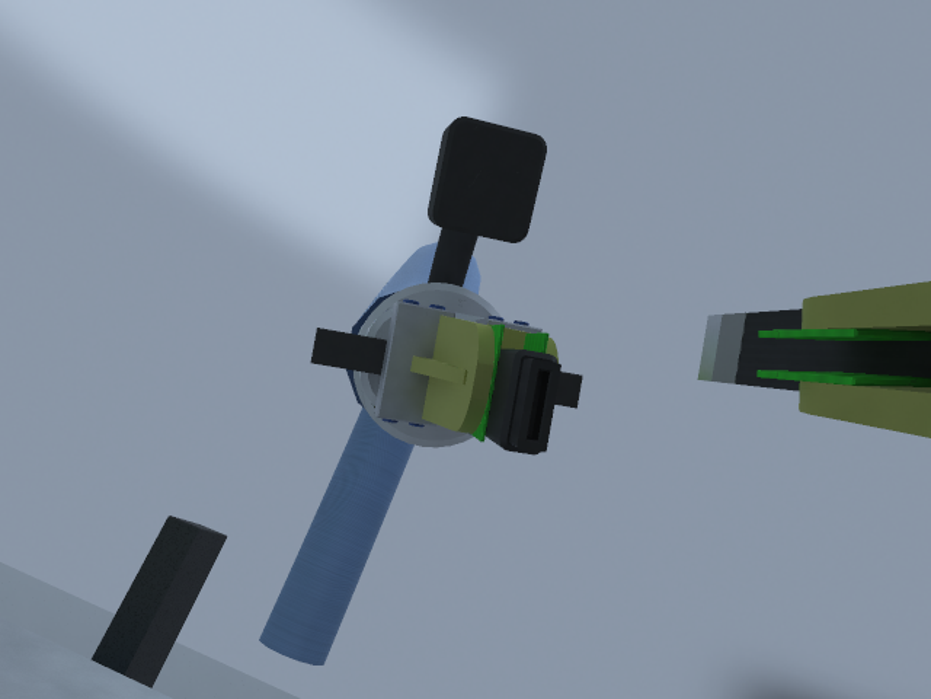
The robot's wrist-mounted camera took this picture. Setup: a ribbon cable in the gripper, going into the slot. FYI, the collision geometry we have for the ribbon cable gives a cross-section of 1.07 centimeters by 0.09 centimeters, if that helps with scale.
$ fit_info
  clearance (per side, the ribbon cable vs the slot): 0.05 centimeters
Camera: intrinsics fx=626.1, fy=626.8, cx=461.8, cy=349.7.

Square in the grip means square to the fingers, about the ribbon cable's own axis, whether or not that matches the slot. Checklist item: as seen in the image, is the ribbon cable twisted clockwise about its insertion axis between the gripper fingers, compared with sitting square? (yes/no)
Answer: Yes
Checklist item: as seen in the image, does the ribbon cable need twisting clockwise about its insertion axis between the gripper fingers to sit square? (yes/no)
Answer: No
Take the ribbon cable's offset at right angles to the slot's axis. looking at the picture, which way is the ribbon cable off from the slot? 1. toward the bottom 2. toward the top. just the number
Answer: 2
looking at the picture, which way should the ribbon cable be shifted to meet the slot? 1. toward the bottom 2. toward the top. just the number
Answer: 1
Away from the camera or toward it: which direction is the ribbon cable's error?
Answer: Away from the camera.
